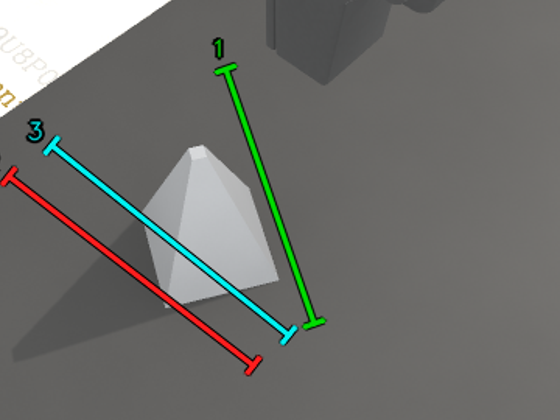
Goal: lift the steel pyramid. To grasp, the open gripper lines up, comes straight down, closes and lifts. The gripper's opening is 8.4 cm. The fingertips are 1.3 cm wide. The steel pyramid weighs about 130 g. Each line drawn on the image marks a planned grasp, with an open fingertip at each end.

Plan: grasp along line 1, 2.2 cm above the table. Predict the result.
The fingers miss it, and close on air.
